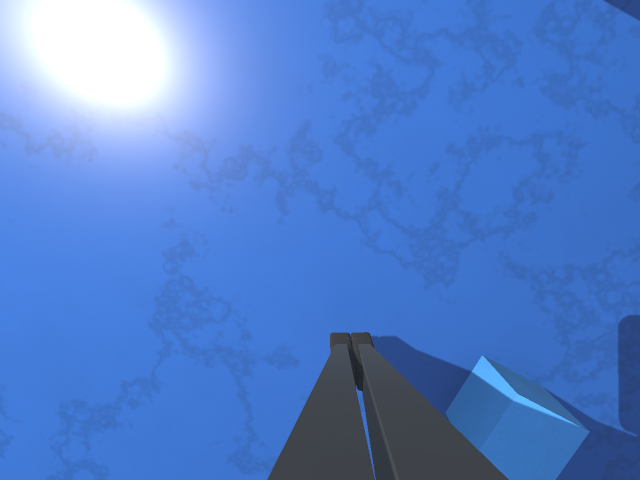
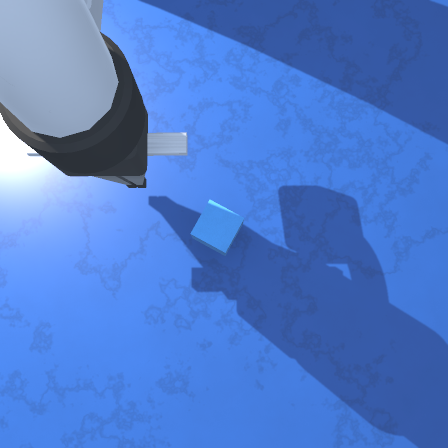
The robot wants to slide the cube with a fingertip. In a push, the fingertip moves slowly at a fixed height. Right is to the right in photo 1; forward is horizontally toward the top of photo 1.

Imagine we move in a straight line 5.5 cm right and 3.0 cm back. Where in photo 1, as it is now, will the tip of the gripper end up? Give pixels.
(491, 415)

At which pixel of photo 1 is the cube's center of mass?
(510, 421)

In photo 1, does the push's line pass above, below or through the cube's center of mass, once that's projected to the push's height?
Through it

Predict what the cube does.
It slides along with almost no turn.

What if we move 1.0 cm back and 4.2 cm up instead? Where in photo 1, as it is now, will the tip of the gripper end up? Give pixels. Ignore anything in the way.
(360, 437)
